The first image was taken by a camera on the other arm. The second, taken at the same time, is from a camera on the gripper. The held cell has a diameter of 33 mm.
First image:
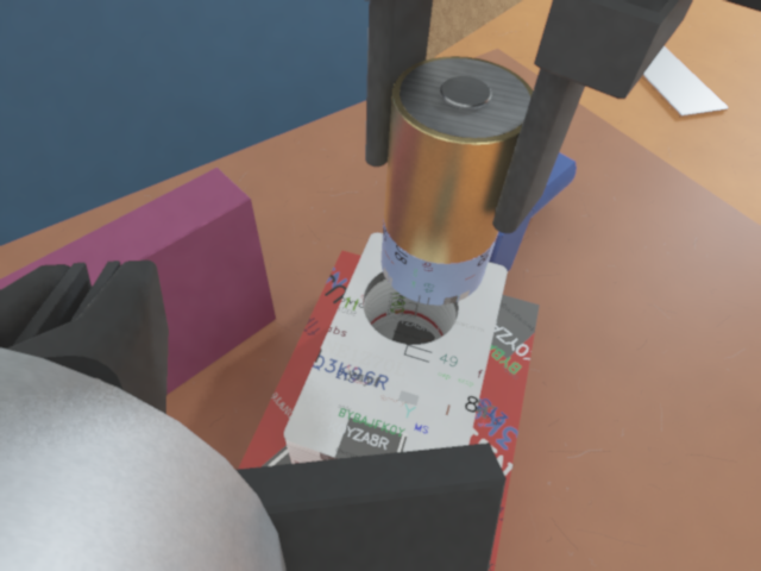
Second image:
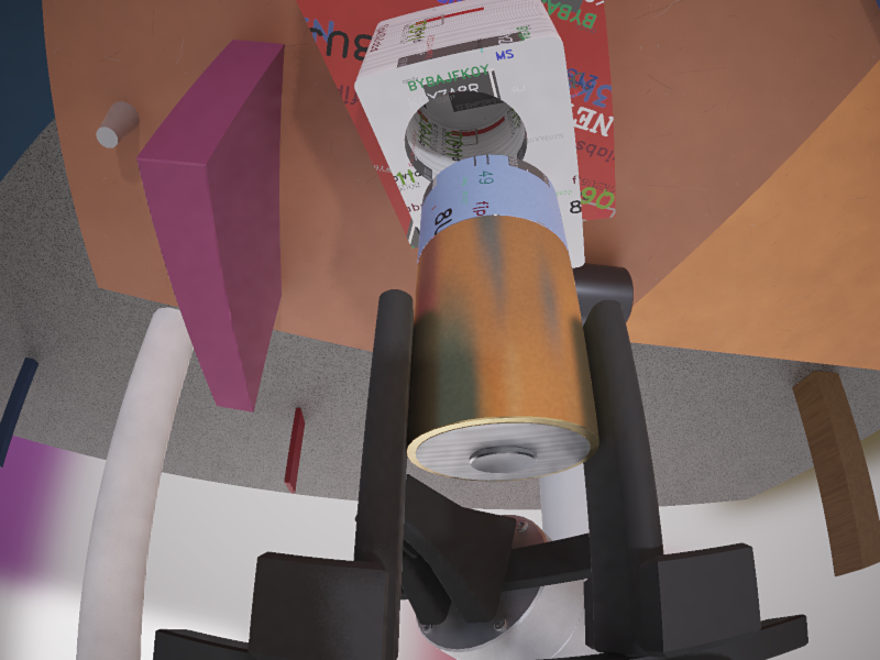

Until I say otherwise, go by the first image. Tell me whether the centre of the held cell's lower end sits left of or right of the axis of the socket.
right
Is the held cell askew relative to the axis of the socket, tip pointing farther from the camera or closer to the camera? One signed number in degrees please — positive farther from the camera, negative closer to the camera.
0
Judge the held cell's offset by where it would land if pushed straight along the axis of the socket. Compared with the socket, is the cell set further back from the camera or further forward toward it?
Further forward
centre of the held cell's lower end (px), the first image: (432, 262)
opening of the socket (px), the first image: (410, 302)
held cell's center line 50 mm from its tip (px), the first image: (457, 134)
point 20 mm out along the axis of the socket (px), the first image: (416, 269)
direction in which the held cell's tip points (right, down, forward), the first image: [-0.03, 0.60, 0.80]
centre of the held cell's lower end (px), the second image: (490, 209)
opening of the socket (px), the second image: (466, 144)
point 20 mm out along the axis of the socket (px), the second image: (467, 187)
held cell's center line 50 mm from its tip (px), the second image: (500, 398)
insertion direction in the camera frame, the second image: [0.02, -0.83, 0.56]
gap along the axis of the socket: 27.7 mm
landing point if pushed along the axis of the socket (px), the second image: (484, 145)
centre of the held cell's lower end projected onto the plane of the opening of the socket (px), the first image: (423, 310)
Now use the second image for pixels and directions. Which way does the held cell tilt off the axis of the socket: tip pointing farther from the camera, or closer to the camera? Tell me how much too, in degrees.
0°
